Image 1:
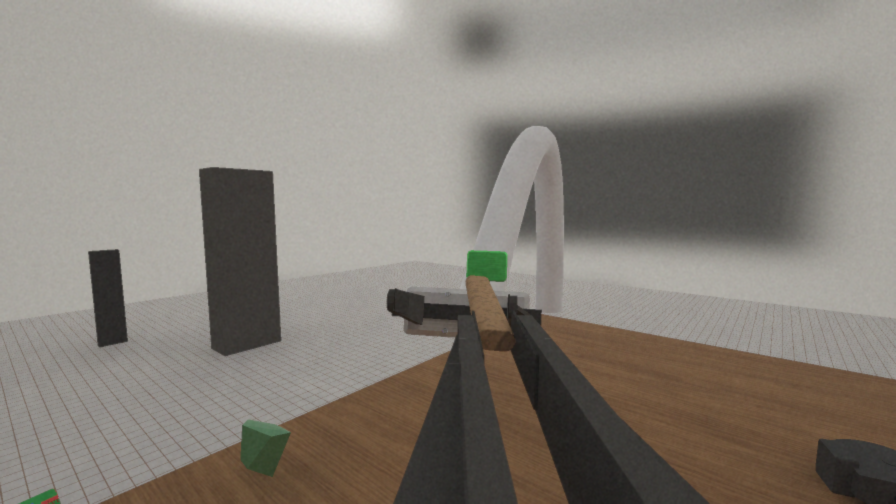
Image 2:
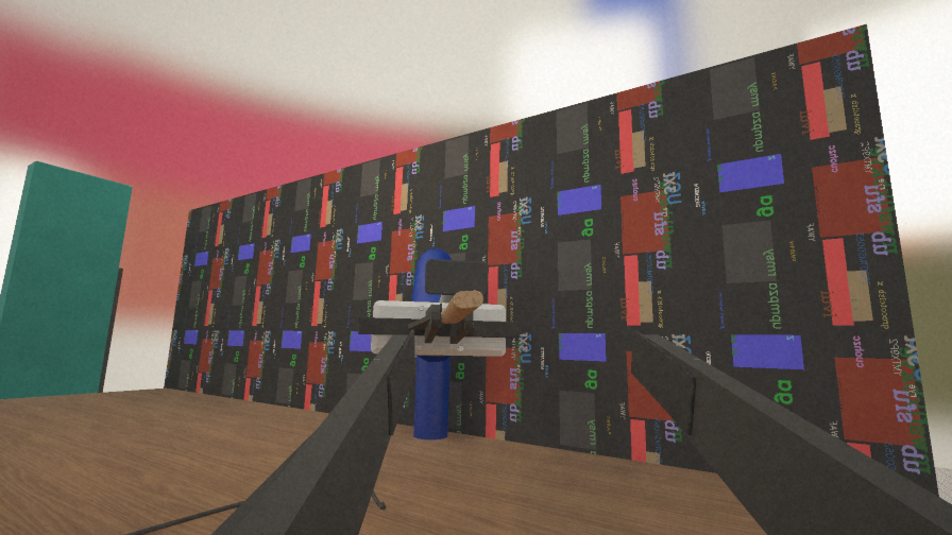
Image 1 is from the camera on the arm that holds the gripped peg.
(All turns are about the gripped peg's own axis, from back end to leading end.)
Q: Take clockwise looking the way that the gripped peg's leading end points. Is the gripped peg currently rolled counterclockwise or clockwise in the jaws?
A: Clockwise

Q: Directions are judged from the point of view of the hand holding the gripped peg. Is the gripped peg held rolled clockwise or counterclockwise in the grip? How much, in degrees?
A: Clockwise, 6°

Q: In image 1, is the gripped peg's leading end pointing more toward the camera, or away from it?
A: Away

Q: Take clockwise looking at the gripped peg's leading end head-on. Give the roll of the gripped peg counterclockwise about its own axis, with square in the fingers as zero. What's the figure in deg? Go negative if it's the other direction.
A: 6
